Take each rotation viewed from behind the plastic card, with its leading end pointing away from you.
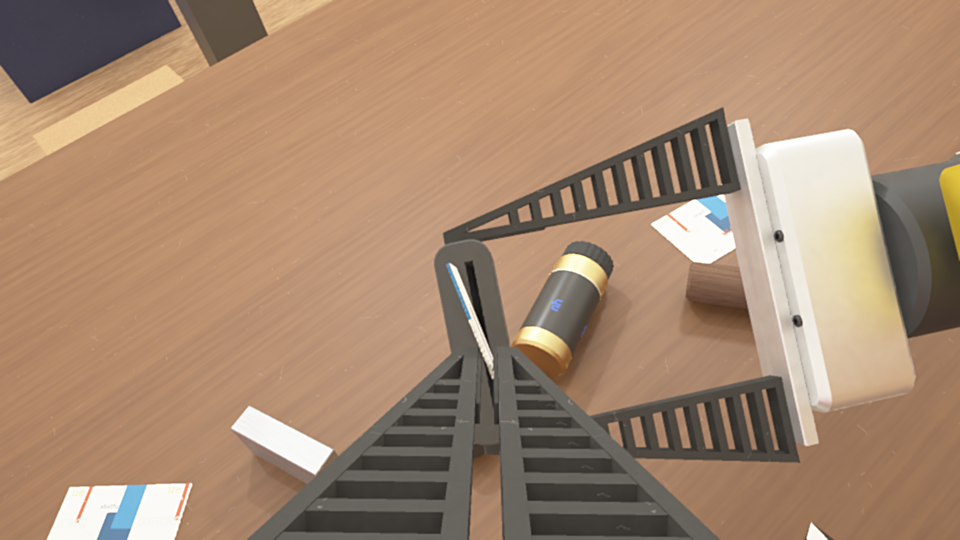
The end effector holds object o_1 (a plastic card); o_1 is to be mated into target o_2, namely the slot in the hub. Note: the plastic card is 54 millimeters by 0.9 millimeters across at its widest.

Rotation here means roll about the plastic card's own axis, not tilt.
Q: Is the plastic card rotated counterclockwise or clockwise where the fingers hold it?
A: counterclockwise

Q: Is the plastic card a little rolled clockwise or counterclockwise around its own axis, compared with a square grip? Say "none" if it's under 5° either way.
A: counterclockwise
